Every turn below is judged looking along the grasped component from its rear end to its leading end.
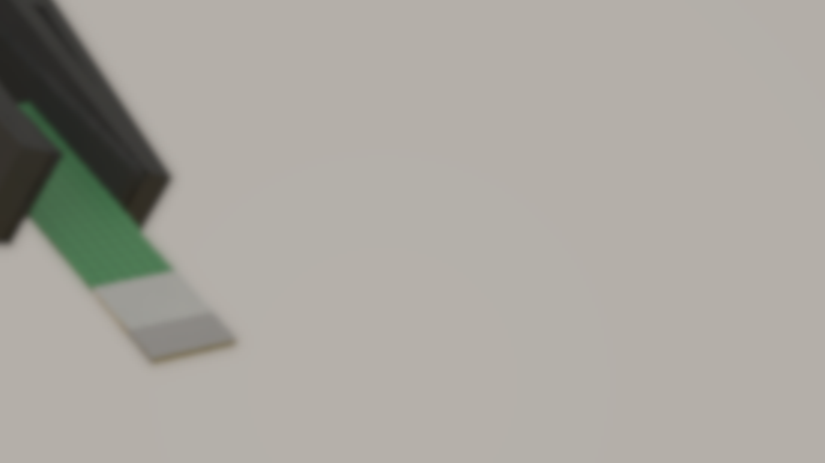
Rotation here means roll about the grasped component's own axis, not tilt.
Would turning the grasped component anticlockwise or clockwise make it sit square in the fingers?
anticlockwise
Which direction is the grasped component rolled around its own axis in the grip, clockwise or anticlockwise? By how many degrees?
21° clockwise
